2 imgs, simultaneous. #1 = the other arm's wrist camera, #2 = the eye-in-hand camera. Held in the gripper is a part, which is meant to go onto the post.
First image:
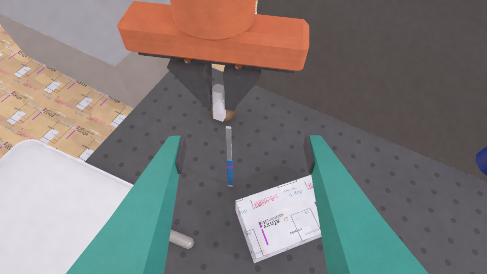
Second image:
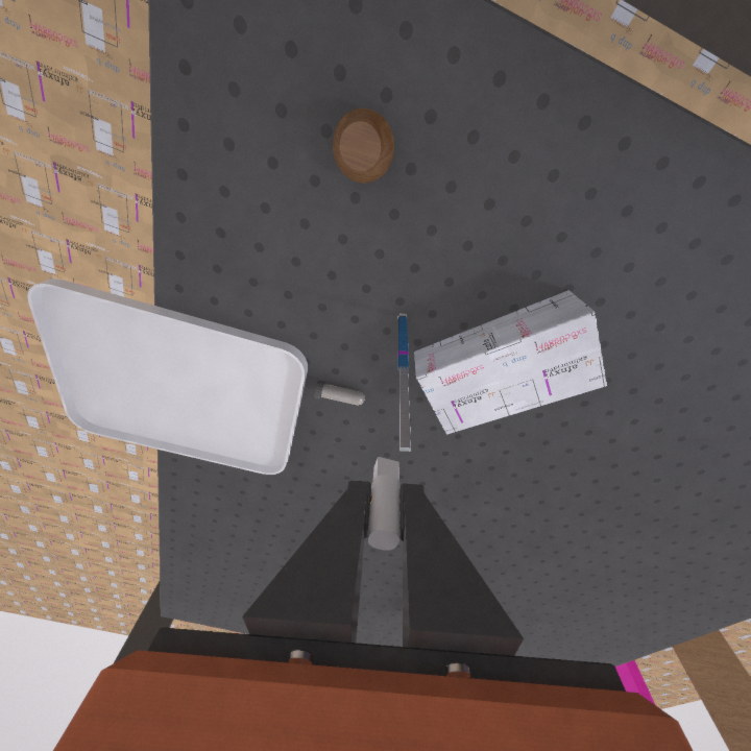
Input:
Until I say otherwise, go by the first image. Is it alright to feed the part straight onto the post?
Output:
Not yet. Swing the part's rear end 7 degrees toward the camera, pivoting on its leading end. Twist it 15 degrees counterclockwise, as seen from its rear end. Shift the part 7.4 mm right and 3.7 mm toward the camera. Then slide it straight on.

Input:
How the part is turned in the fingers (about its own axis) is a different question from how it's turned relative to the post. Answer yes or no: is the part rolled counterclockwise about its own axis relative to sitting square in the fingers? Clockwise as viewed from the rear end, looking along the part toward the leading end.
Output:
No

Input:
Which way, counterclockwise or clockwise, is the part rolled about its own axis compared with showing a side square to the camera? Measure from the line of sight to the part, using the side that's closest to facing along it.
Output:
Clockwise

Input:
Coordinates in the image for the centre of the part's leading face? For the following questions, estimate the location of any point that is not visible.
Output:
x=219, y=117

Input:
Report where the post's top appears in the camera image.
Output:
x=228, y=127

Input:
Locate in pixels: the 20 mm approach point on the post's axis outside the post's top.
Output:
x=228, y=114

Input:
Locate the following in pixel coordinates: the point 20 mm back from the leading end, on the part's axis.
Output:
x=219, y=101

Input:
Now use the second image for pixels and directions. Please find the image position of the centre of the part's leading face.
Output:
x=386, y=464

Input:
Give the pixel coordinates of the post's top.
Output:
x=405, y=449

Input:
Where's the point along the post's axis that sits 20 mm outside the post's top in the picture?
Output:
x=406, y=487

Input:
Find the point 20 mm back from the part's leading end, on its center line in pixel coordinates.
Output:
x=385, y=503

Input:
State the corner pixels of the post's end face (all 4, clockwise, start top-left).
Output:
x=399, y=447, x=411, y=447, x=410, y=451, x=399, y=450

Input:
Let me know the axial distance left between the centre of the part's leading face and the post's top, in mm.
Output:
10.6

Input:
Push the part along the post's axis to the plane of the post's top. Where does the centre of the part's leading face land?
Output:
x=387, y=445

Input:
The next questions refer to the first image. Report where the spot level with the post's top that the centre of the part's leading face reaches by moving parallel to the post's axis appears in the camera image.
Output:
x=220, y=124
